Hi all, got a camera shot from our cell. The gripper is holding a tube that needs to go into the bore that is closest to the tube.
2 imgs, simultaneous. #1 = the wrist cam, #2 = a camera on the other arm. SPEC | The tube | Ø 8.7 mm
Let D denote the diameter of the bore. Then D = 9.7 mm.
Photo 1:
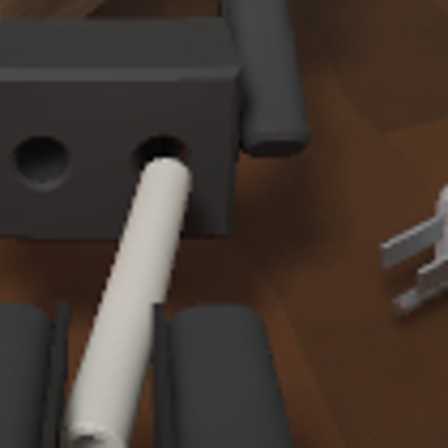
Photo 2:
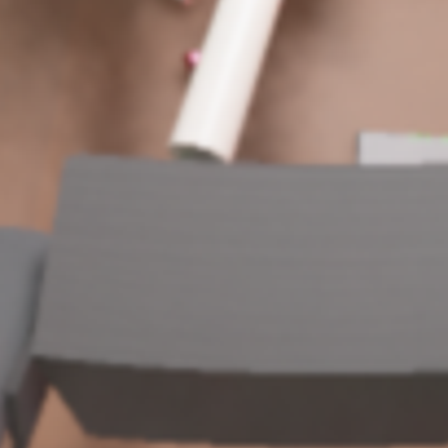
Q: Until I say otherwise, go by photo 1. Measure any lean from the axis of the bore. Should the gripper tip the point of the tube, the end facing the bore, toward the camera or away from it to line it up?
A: Toward the camera

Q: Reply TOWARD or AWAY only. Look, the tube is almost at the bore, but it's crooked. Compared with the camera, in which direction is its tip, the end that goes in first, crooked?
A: AWAY

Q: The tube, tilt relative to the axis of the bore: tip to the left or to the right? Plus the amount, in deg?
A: right, 11.5°

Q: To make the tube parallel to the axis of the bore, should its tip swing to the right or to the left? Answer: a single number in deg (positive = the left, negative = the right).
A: 11.5

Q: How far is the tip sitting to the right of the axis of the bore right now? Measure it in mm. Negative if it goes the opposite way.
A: 0.3

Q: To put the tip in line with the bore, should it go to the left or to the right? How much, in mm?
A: left, 0.3 mm

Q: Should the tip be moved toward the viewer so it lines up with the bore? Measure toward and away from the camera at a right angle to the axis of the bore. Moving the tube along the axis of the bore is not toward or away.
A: no

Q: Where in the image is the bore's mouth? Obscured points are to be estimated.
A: [161, 162]

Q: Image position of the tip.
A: [166, 179]

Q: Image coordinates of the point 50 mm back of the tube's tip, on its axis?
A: [118, 353]

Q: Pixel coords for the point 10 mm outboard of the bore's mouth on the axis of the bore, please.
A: [166, 189]

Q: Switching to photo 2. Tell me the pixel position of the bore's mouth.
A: [194, 220]

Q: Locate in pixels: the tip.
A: [198, 158]

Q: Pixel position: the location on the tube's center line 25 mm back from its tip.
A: [243, 20]

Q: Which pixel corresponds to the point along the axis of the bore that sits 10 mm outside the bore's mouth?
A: [199, 157]

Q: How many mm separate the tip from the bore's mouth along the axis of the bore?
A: 9.1 mm

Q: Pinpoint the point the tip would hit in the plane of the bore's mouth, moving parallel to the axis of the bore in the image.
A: [193, 215]

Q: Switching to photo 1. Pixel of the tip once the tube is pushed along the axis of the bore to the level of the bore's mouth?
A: [162, 155]
